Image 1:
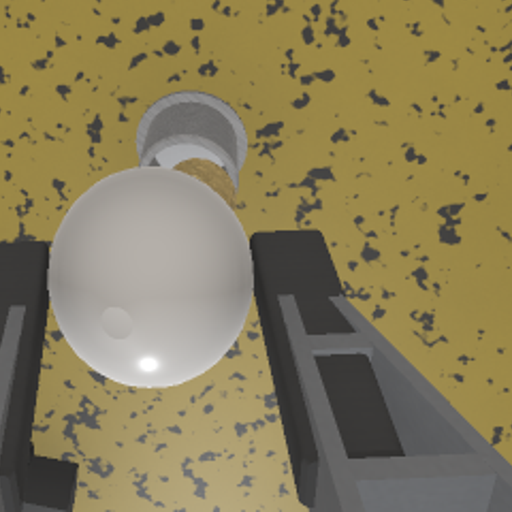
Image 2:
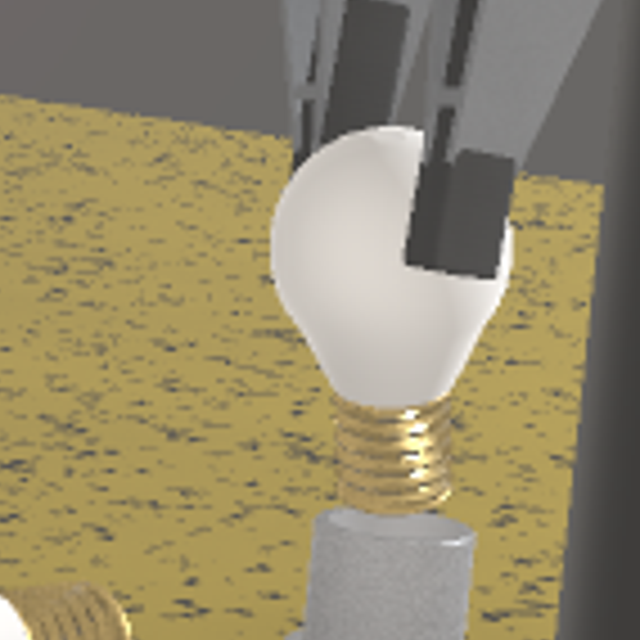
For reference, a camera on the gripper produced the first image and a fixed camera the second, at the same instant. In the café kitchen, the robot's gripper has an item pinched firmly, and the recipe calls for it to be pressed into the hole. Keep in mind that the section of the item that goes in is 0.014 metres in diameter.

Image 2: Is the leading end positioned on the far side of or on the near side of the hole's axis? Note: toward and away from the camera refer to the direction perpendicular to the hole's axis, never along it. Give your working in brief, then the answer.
Image 2: leading end at (394, 492), hole at (395, 523)
Image 1: leading end at (199, 194), hole at (187, 182)
Let g be the gap along the axis, d the offset away from image 2's camera, and s the offset to the right in image 2
s ≈ -0.5 mm
In image 2 it looks 3.7 mm out along the axis: 0.98 g + 0.21 d = 3.7
In image 1 it looks 2.5 mm across the axis (right is positive): 0.95 d - 0.3 s = 2.5
Solving: g = 3.2 mm, d = 2.5 mm
So: far side
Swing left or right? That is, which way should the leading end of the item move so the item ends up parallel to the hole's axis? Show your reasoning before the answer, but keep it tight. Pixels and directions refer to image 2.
Leading end at (394, 492)
30 mm back along its center line: (390, 253)
If it were straight, that would be at (420, 237)
The difference has a component of 28.1 px left
At about 8.76 px/mm, that's 28.1 / 8.76 = 3.2 mm
Its back end leans asin(3.2 / 30) = 6° that way, so its leading end points right
So: left
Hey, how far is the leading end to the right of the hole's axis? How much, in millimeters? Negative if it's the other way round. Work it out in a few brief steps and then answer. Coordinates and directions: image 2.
Leading end at (394, 492), hole at (395, 523)
Gap along the axis ≈ 3.2 mm
Pushed straight in, it lands at (391, 519)
Its miss has a component of 3.9 px left
Scale that way ≈ 8.62 px/mm
Offset = 3.9 / 8.62 = 0.5 mm
So: -0.5
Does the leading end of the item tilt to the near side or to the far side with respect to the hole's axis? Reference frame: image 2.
far side
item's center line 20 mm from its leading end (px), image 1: (170, 239)
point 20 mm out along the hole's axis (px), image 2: (412, 354)
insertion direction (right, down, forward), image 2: [-0.09, 0.97, 0.20]
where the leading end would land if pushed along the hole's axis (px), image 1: (200, 185)
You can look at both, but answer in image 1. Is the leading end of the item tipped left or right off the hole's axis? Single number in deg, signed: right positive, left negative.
11
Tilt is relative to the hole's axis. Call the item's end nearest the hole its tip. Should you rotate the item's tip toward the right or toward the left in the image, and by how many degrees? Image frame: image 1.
Toward the left, 11°
